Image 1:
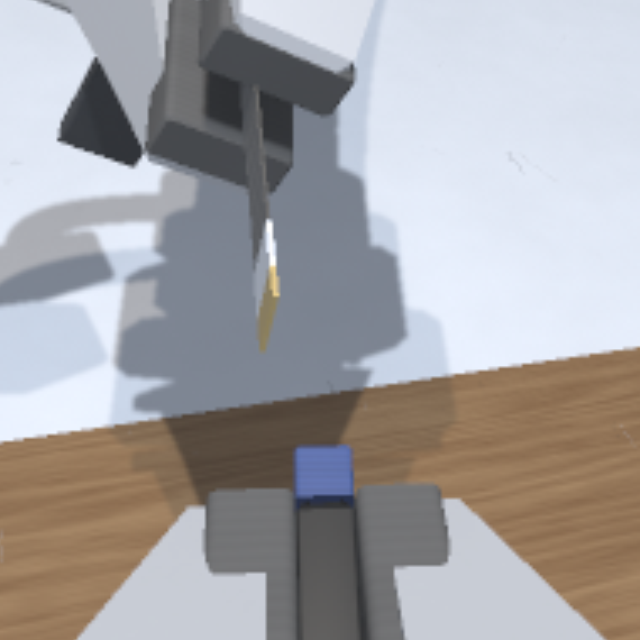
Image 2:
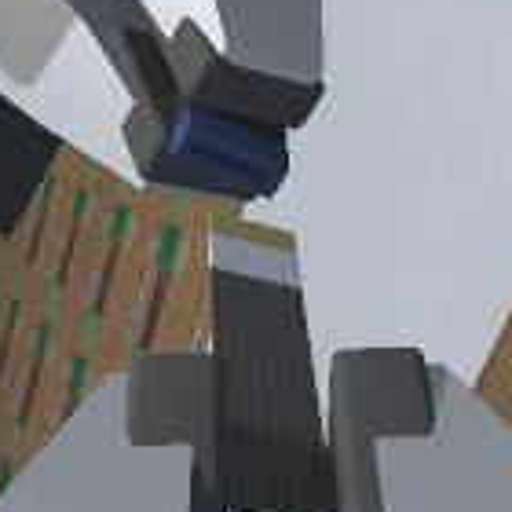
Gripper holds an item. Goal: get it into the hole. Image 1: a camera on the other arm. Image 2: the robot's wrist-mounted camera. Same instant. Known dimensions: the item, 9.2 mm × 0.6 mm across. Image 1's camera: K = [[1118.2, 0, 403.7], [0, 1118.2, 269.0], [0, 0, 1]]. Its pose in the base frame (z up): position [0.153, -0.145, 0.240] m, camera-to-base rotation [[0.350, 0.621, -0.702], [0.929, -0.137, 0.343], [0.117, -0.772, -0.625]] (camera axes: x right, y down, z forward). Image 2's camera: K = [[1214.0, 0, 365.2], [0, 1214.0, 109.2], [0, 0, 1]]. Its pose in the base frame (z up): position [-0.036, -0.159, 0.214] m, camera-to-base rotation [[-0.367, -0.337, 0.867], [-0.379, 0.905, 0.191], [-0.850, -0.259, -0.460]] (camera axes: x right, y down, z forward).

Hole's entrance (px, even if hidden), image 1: (321, 482)
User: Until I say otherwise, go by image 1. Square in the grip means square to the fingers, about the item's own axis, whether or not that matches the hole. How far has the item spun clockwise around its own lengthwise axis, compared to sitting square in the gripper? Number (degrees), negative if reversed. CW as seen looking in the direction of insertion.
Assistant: 18.6
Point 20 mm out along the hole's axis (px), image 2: (230, 269)
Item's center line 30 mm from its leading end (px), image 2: (269, 421)
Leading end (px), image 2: (251, 224)
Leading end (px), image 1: (268, 324)
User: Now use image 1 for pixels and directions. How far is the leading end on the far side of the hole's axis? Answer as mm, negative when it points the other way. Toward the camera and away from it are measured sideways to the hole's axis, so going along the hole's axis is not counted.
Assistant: 0
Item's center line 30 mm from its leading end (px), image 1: (251, 121)
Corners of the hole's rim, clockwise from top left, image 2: (194, 143), (270, 176), (264, 185), (189, 152)
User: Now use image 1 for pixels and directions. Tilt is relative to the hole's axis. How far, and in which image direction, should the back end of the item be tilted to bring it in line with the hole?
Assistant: 3.7° to the right
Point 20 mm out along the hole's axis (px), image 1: (314, 308)
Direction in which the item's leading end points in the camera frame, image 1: [0.14, 0.76, -0.63]
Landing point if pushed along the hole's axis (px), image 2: (249, 134)
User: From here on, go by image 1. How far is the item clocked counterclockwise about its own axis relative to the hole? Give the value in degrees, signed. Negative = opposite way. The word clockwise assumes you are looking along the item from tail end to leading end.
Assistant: 9.3
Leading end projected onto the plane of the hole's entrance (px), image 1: (269, 484)
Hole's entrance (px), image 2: (230, 164)
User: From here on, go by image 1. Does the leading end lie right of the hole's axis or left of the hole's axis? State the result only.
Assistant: Left
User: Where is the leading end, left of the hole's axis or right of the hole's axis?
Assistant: Left
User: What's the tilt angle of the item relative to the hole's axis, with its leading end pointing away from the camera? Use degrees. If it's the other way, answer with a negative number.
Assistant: 0.0
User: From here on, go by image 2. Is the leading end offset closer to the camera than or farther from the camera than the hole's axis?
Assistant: Closer
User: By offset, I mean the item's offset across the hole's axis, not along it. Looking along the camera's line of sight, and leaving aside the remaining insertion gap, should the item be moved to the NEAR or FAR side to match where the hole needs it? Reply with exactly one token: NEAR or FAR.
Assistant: FAR
